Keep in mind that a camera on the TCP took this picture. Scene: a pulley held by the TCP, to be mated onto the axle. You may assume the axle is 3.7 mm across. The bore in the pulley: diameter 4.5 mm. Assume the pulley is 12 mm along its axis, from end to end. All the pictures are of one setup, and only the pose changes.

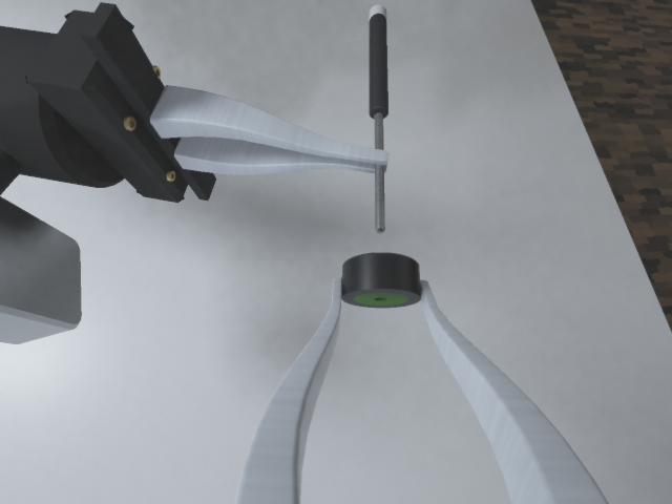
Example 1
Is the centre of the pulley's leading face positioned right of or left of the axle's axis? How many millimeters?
0 mm
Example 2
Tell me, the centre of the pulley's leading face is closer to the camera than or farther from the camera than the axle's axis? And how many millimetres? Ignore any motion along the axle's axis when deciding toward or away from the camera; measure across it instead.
0 mm
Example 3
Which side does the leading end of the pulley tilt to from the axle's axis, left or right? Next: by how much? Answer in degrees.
0°

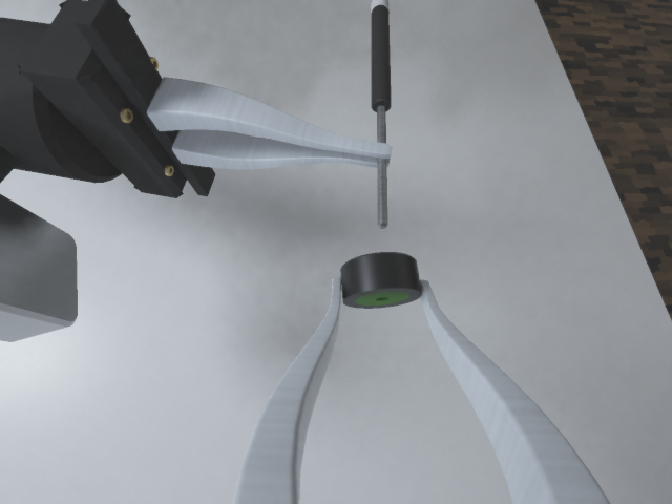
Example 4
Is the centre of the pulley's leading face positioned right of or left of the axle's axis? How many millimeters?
2 mm left
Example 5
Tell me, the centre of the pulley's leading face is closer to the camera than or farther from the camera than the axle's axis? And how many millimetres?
3 mm farther
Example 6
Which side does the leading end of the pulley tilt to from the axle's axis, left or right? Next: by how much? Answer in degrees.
6° left

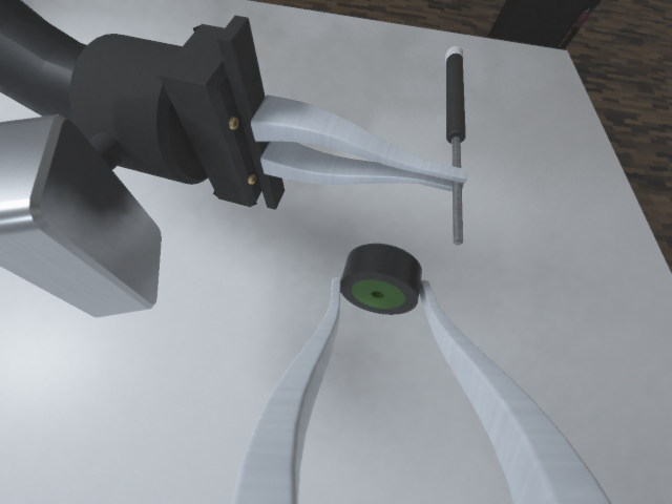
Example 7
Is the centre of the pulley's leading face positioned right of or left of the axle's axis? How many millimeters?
26 mm left
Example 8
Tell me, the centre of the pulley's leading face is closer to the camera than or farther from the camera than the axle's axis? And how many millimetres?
7 mm closer
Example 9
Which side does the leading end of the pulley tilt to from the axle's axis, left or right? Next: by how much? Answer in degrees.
5° right

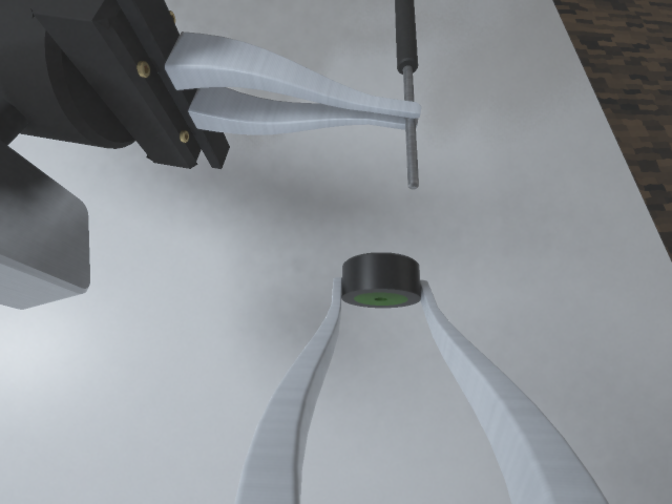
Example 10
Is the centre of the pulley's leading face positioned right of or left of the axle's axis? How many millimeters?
12 mm left
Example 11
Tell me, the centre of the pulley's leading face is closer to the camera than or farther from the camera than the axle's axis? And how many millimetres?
13 mm farther
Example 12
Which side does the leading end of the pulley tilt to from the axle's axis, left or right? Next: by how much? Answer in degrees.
0°

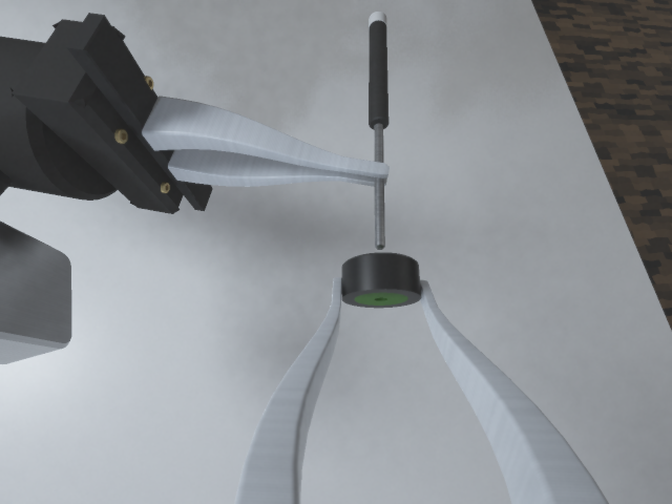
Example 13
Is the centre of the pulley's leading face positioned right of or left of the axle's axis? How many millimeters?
0 mm
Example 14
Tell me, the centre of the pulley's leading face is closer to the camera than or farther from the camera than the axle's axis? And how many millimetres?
2 mm farther
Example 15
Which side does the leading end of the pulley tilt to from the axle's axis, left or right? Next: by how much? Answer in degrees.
1° left
